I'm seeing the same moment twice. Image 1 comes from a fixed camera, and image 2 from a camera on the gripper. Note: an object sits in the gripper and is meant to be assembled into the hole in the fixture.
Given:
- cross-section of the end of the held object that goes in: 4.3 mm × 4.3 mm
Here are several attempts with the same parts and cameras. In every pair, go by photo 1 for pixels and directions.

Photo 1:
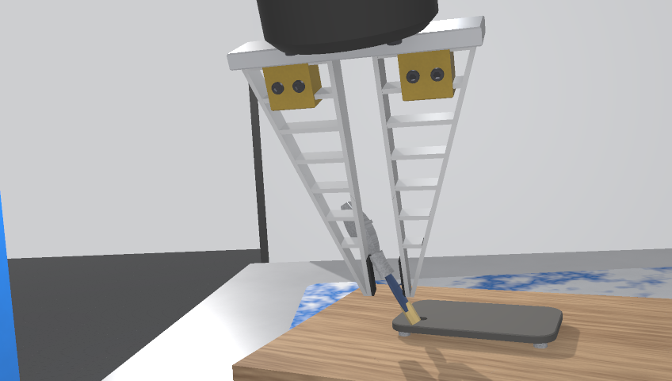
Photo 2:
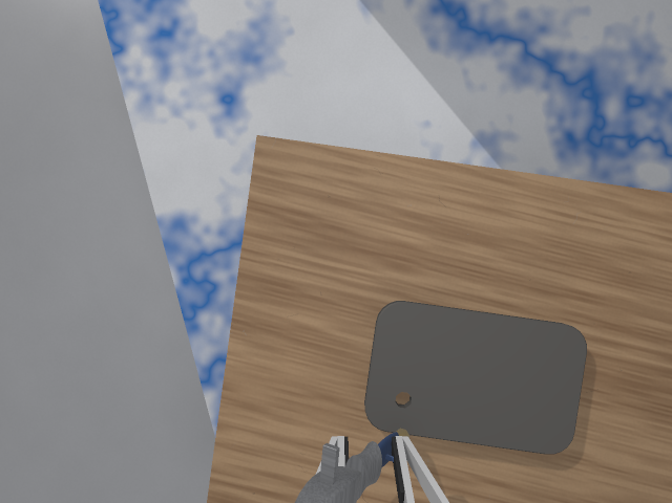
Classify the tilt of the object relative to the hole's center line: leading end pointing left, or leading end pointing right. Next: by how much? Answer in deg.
28° right

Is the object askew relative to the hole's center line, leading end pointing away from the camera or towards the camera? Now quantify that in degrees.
10° towards

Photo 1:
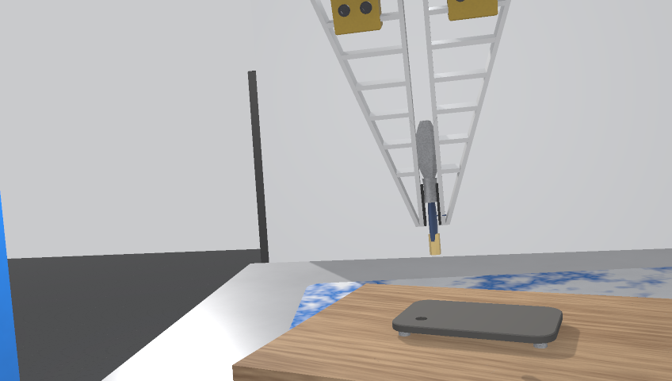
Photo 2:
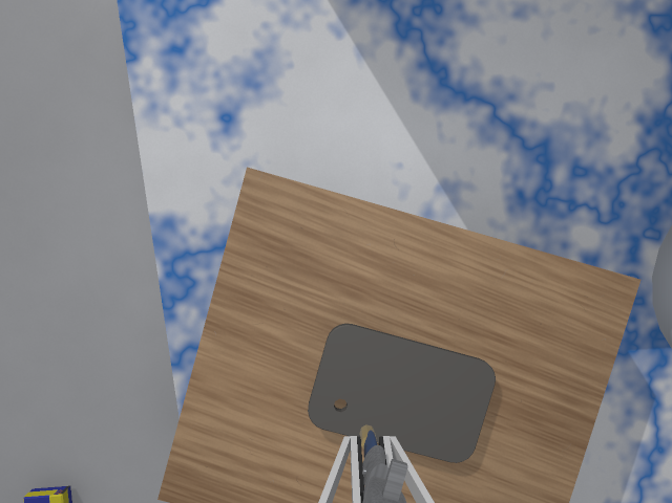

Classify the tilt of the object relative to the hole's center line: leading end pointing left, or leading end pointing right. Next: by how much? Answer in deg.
2° right

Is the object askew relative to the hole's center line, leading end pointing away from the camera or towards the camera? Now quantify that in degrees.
5° towards

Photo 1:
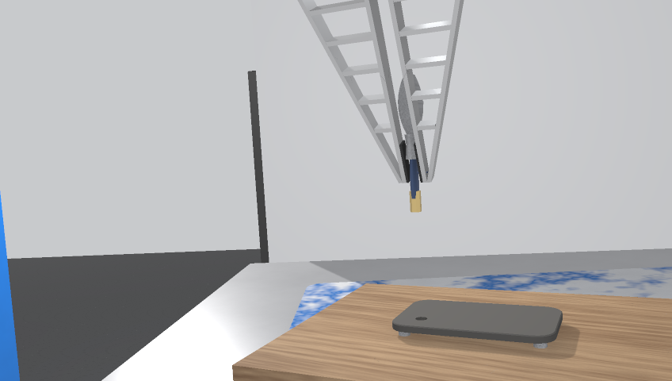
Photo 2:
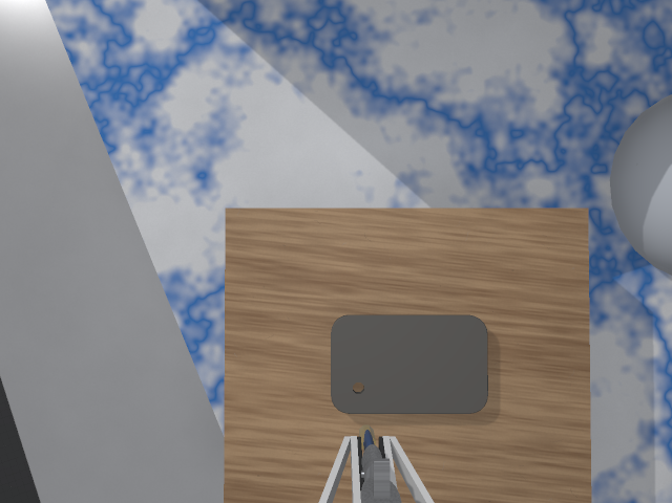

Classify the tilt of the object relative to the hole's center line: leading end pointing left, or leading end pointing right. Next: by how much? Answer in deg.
0°

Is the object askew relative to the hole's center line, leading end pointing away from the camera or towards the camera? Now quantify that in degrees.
0°

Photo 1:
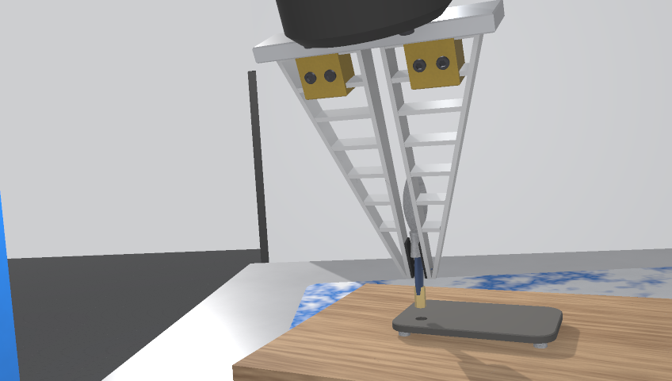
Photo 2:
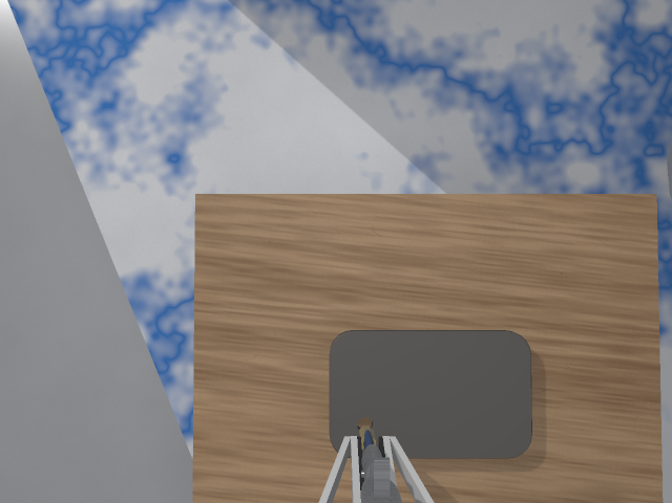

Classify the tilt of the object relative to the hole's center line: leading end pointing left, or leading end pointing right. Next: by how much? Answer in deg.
0°

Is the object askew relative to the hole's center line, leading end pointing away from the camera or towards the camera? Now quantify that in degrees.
0°

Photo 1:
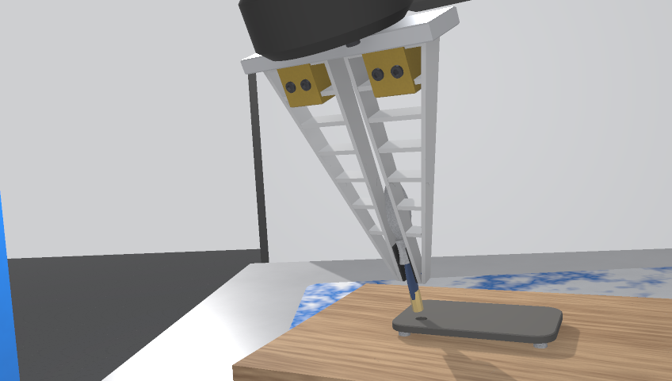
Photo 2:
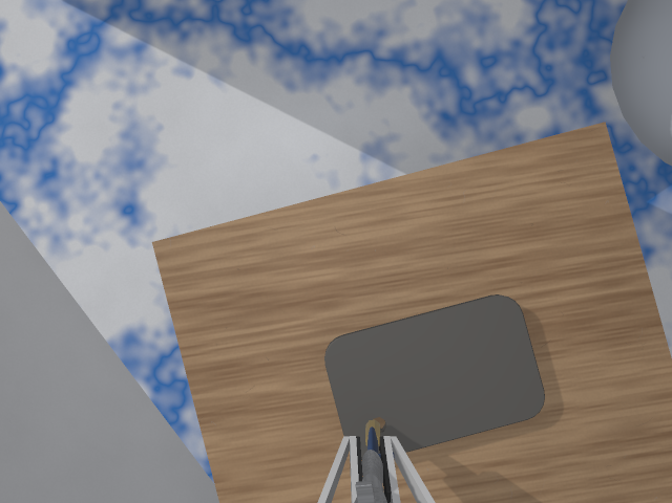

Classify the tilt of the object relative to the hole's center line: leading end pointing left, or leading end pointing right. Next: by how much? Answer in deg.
8° right

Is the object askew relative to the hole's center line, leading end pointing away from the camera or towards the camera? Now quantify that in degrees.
3° away

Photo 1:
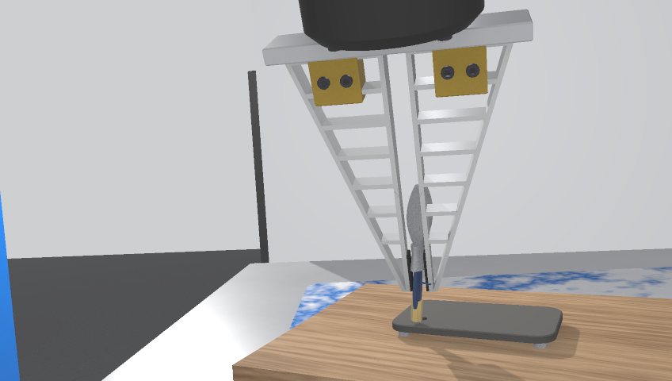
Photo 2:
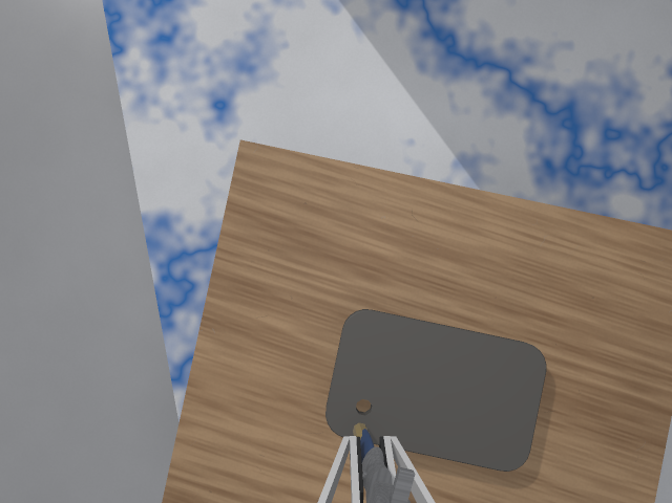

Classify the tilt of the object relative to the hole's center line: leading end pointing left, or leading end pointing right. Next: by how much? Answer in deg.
5° left

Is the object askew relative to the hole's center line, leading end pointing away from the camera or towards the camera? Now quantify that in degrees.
3° away
